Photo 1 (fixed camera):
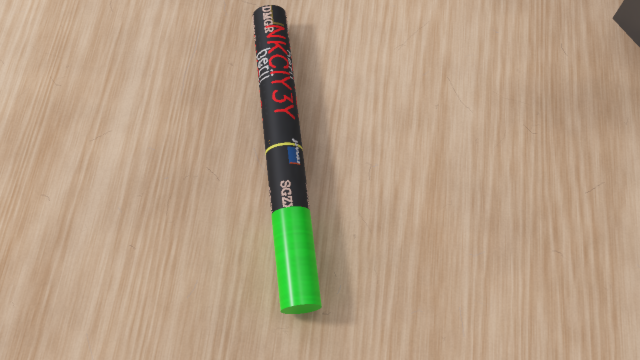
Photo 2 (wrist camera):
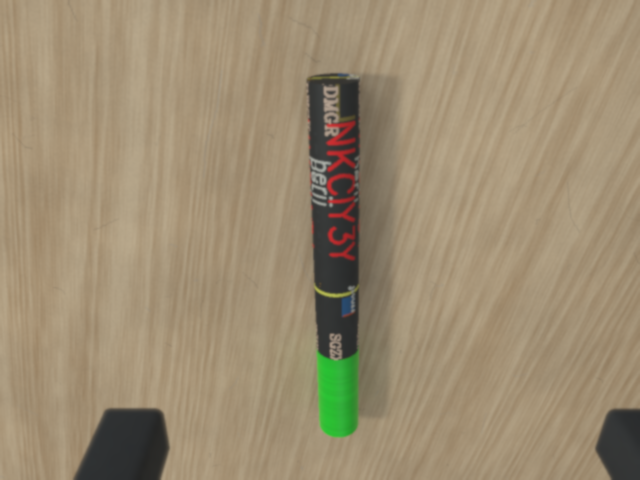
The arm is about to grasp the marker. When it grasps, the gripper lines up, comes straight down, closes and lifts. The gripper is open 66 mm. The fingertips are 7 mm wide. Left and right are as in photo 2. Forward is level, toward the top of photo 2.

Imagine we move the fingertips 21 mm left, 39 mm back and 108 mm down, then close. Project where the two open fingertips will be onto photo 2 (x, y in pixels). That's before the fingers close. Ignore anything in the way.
(196, 274) and (381, 274)

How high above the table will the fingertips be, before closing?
6 mm

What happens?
It's held firmly, and lifts cleanly.

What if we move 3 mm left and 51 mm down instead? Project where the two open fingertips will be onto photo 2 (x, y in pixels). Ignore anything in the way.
(207, 260) and (489, 261)

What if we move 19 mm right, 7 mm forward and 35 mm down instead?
(297, 270) and (623, 271)

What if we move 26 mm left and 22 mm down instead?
(59, 338) and (409, 338)
